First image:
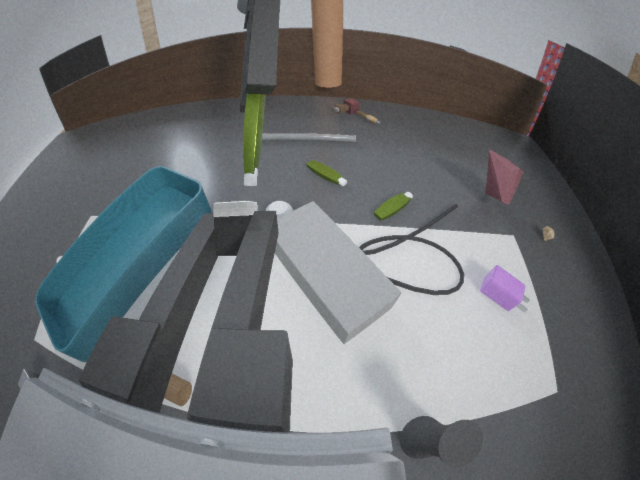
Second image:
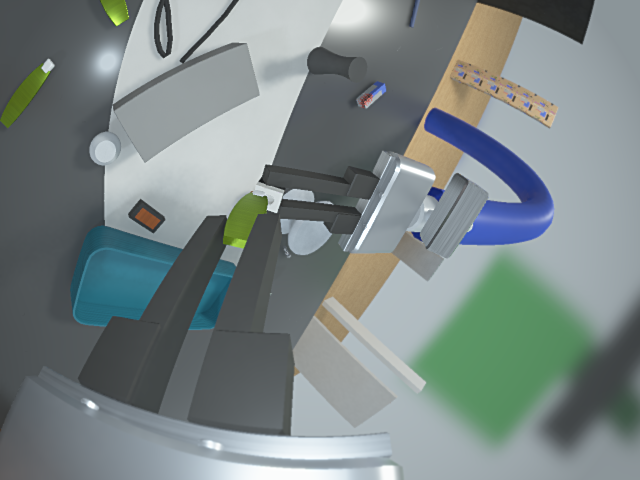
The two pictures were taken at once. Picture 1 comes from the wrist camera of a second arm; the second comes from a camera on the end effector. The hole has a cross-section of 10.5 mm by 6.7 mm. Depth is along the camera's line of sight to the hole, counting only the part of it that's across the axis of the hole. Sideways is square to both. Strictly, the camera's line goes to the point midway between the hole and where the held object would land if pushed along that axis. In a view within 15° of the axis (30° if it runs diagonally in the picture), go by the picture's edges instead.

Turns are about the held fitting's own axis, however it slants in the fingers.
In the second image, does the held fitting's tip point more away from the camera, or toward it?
away

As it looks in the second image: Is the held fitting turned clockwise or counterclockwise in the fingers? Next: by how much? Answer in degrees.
clockwise, 16°

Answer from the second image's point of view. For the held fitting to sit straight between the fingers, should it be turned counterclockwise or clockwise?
counterclockwise

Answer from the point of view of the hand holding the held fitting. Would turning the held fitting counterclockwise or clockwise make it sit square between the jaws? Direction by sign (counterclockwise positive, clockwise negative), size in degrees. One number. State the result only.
16

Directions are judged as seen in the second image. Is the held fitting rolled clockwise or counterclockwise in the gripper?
clockwise
